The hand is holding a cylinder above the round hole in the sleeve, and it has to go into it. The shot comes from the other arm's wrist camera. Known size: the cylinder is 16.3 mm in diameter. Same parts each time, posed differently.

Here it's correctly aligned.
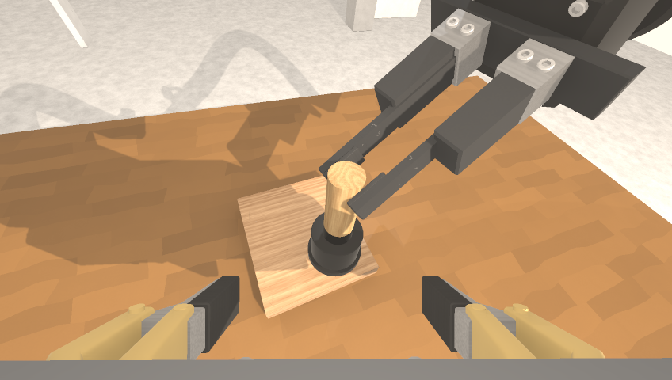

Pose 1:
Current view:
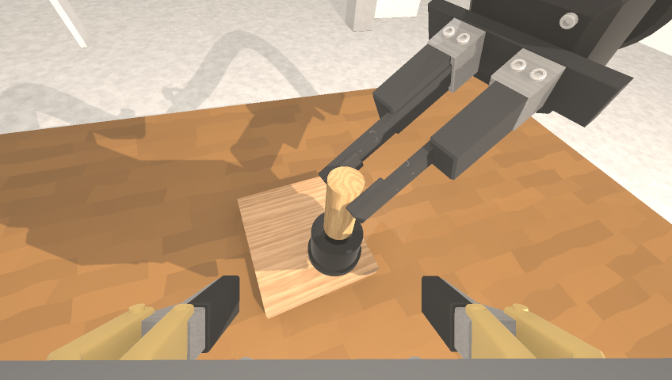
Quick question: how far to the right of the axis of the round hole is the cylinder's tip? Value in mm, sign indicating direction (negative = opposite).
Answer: 0.1
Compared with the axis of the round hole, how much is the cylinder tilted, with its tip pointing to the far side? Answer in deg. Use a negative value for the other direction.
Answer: 0

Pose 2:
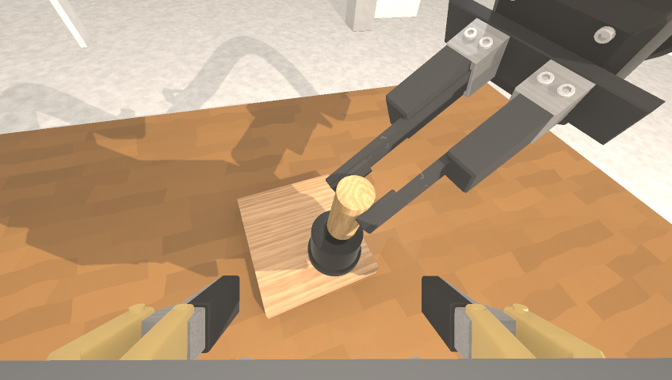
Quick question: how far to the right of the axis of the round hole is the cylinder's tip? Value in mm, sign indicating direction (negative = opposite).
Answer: 1.8
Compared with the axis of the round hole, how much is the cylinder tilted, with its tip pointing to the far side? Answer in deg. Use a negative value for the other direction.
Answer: 10

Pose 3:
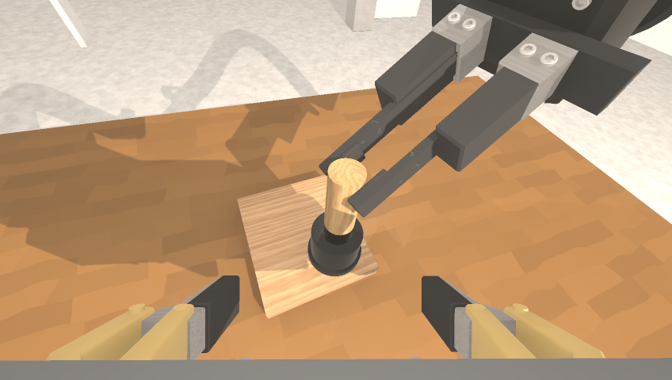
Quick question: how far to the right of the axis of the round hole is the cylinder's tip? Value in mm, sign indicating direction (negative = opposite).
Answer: 0.1
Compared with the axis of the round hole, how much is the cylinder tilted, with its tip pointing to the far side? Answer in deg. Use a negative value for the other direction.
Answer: 0

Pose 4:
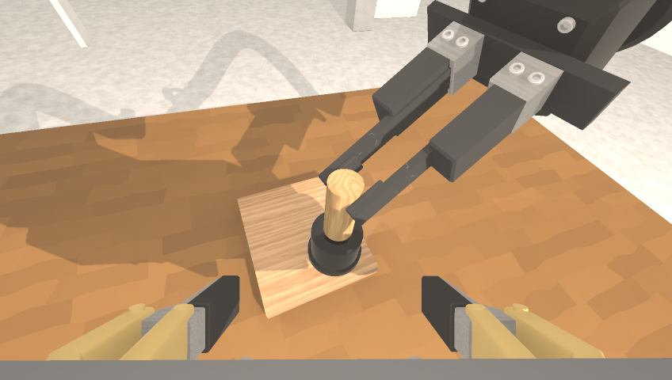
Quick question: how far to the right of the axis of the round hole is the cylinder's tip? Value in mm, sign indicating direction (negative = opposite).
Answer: 0.0
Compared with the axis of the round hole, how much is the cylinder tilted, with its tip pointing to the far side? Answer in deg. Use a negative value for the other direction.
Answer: 0

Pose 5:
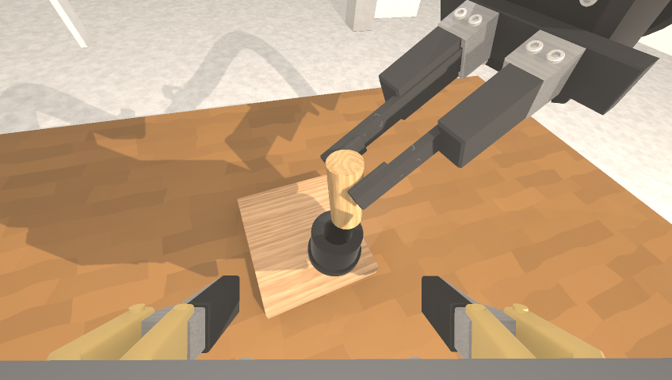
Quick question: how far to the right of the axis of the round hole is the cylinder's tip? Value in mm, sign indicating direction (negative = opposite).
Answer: 3.3
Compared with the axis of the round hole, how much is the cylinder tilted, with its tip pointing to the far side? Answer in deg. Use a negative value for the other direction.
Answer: -2
